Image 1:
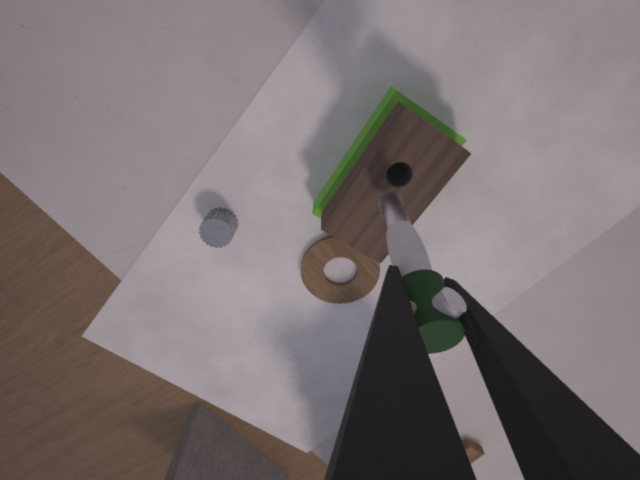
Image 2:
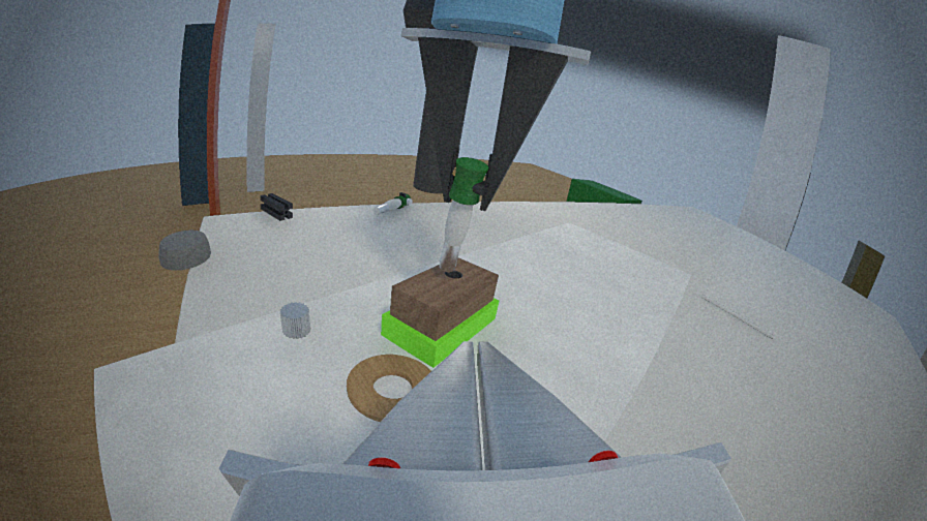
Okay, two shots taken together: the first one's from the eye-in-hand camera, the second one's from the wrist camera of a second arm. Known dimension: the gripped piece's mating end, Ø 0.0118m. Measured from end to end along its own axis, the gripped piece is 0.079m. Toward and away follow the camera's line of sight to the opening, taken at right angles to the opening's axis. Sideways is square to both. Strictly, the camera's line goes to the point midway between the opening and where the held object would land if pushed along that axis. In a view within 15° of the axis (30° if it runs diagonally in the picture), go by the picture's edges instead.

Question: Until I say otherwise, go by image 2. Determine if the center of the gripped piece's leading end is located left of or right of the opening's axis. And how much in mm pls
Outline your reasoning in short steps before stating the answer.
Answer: Tip at (447, 266), opening at (453, 274)
Gap along the axis ≈ 10.2 mm
Pushed straight in, it lands at (445, 279)
Its miss has a component of 7.6 px left
Scale that way ≈ 1.37 px/mm
Offset = 7.6 / 1.37 = 5.5 mm
So: Left, 5.5 mm

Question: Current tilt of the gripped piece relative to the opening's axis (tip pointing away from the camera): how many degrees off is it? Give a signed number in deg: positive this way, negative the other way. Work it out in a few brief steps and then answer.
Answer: If it were straight, the gripped piece would be seen about 64° from end-on
It's seen about 52° from end-on
Its rear end leans 64 - 52 = 12° toward the camera, so its tip points away from the camera
So: +12

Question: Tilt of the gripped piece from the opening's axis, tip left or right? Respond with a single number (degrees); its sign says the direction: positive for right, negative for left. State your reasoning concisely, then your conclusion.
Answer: Tip at (447, 266)
50 mm back along its center line: (462, 206)
If it were straight, that would be at (457, 198)
The difference has a component of 5.4 px right
At about 1.57 px/mm, that's 5.4 / 1.57 = 3.4 mm
Its rear end leans asin(3.4 / 50) = 4° that way, so its tip points left
So: -4

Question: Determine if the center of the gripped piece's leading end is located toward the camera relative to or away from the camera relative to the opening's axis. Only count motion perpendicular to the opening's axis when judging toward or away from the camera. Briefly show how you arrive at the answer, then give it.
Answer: Image 2: tip at (447, 266), opening at (453, 274)
Image 1: tip at (389, 201), opening at (399, 174)
Let g be the gap along the axis, d the offset away from image 2's camera, and s the offset to the right in image 2
s ≈ -5.5 mm
In image 2 it looks 4.2 mm out along the axis: 0.89 g + 0.45 d + 0.01 s = 4.2
In image 1 it looks 9.4 mm out along the axis: 0.37 g - 0.79 d + 0.5 s = 9.4
Solving: g = 10.2 mm, d = -10.6 mm
So: Toward

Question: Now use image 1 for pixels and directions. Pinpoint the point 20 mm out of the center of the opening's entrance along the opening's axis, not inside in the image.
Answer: (406, 188)

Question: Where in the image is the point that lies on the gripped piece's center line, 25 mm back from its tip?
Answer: (400, 234)

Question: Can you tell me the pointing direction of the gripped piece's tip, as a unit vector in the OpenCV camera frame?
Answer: [-0.06, -0.64, 0.76]

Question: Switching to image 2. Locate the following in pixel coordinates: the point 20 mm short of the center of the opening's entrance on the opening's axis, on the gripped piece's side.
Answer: (457, 249)

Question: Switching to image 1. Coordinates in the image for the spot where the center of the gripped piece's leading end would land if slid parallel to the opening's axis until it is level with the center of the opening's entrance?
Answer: (386, 194)

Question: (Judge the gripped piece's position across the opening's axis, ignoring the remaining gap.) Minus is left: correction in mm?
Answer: 10.0 mm

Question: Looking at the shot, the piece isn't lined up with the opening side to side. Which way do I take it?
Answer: Right

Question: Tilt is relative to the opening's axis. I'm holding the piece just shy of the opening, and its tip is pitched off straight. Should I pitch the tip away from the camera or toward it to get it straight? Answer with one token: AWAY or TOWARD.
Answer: AWAY
